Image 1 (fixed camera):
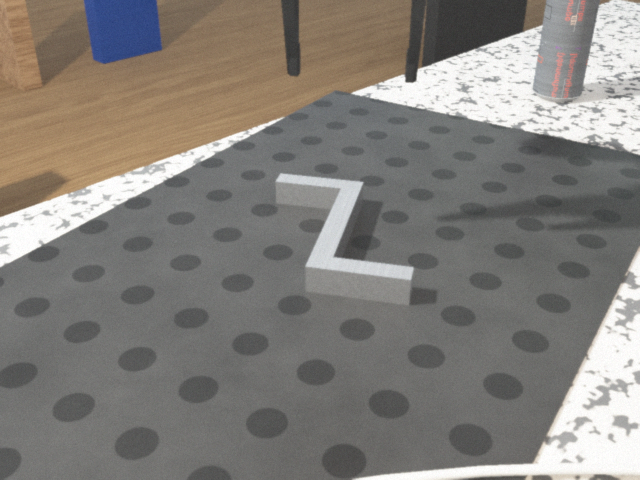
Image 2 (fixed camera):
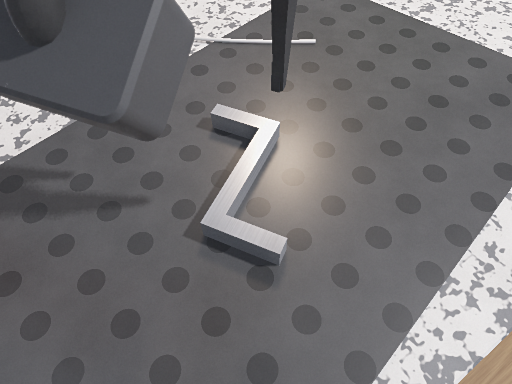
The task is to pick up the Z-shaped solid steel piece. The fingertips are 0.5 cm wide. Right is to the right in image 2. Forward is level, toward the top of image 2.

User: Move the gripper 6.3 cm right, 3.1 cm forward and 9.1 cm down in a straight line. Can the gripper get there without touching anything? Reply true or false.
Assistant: true
